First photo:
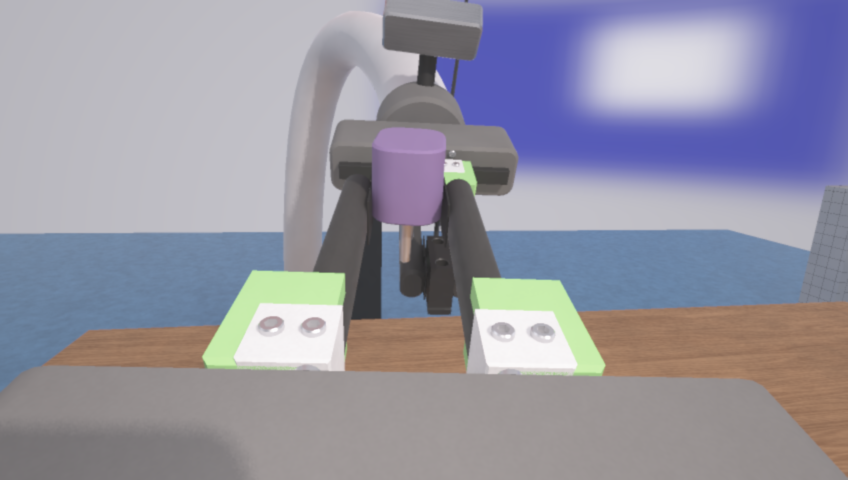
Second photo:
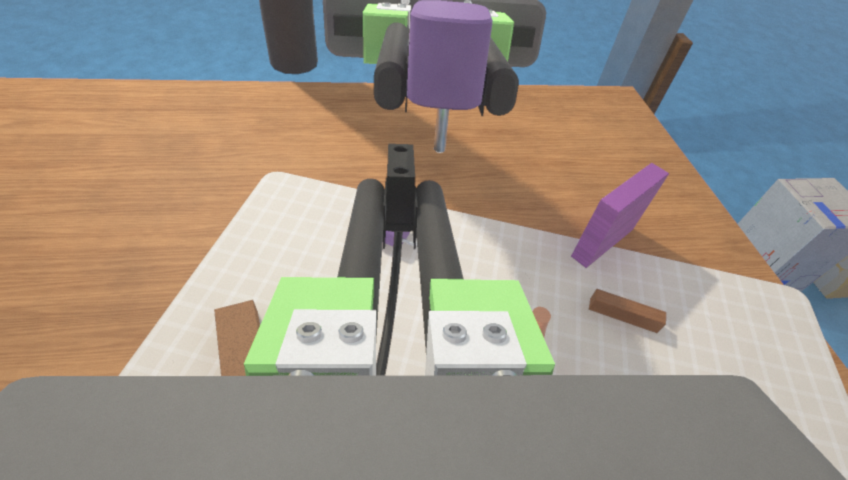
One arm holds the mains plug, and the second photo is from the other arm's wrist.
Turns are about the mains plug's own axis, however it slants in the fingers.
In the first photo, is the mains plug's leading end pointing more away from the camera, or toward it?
Away
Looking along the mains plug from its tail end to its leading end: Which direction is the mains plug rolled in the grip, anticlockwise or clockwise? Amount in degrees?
Clockwise, 4°
